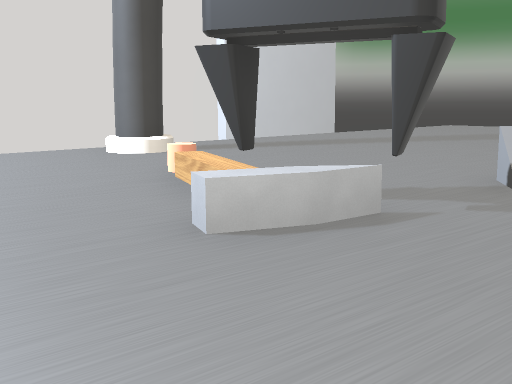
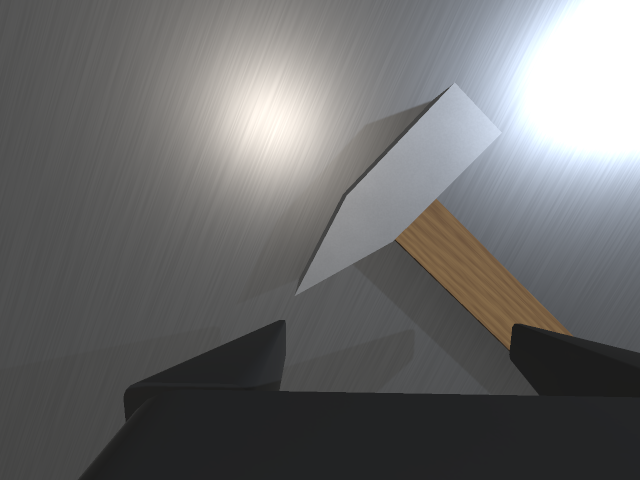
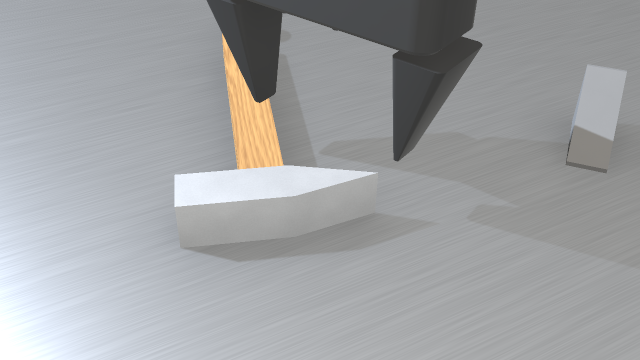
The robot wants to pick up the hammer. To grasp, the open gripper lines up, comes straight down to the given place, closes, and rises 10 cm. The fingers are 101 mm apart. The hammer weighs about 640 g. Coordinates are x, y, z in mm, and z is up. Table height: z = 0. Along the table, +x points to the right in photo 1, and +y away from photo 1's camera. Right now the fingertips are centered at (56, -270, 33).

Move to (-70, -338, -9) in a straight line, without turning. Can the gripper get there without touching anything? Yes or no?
No
